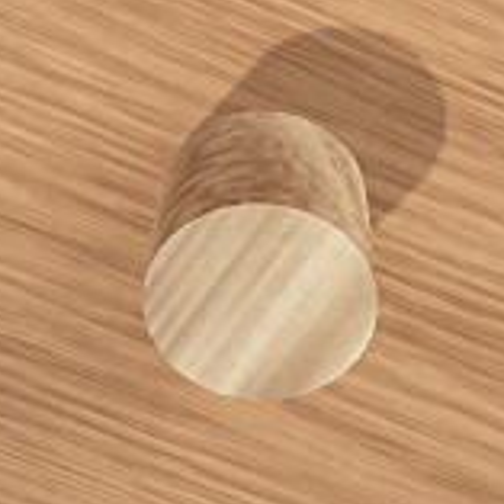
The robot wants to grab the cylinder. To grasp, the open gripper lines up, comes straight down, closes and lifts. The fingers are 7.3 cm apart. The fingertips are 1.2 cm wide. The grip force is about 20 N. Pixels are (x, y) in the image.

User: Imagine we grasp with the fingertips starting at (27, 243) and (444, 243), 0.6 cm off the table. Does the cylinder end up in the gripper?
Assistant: Yes.
